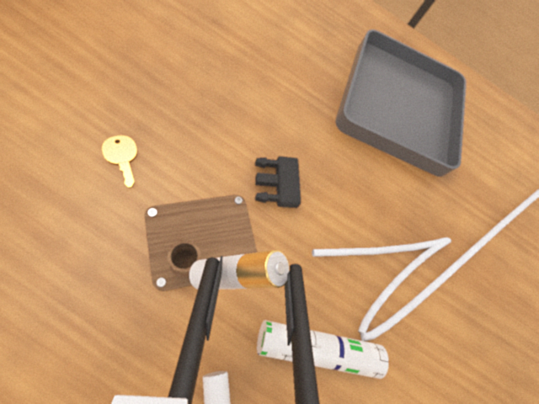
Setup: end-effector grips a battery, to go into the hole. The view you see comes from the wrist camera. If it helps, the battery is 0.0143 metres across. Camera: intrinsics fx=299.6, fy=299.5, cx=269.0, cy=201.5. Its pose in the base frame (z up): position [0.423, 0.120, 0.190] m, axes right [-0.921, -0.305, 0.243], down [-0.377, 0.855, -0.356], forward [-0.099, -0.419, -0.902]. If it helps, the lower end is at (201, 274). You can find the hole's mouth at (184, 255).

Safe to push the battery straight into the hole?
No. Tilt the battery's rear end 34 deg to the left and 3 deg toward the top of the picture, pivoting on its lower end. Shift the battery 0.0099 m to the left and 0.0141 m toward the top of the picture. Then slide it straight in.
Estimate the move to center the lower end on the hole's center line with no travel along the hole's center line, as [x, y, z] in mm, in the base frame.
[13.8, -10.3, 0.0]
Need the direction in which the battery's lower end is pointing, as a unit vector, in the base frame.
[0.54, 0.13, -0.83]
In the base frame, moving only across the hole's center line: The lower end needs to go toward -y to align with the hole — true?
Yes
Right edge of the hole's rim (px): (197, 256)
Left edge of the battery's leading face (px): (188, 273)
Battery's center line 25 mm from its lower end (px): (235, 272)
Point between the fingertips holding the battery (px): (253, 266)
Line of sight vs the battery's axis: 36 deg
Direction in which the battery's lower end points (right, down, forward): [-0.74, 0.20, 0.64]
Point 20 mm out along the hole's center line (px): (183, 248)
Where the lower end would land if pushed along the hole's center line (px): (199, 281)
